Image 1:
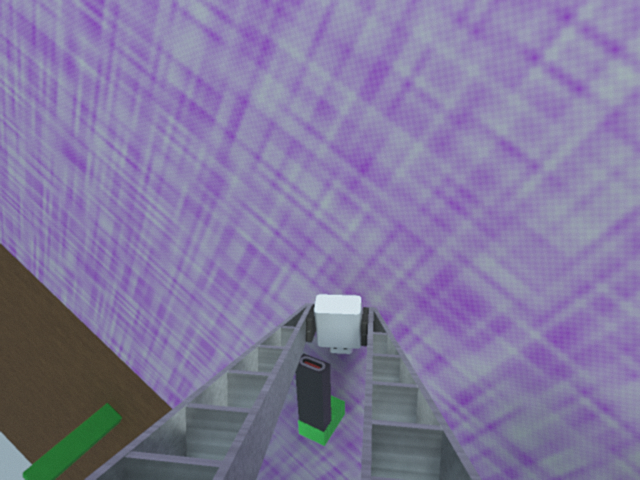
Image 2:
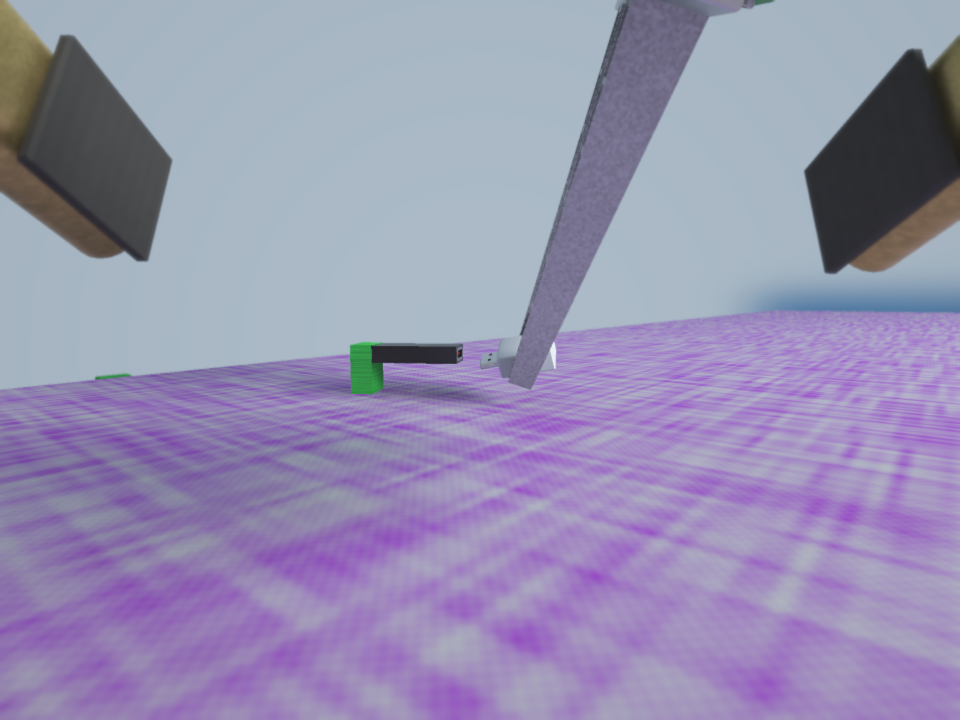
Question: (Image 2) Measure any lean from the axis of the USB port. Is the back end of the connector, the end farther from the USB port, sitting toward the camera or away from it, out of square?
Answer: Toward the camera
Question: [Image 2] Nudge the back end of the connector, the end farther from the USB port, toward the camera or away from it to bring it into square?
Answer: Away from it
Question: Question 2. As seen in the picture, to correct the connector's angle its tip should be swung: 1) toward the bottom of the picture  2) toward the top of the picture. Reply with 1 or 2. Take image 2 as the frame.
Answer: 2
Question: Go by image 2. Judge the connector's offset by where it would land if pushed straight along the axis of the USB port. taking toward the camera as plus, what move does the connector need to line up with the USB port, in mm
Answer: -11.4 mm
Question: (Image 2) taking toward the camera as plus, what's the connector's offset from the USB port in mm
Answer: +11.4 mm
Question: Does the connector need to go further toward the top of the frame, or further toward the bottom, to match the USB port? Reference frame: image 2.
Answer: Further toward the top
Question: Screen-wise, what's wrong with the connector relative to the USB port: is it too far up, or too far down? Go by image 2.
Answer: It's too far down on the screen.
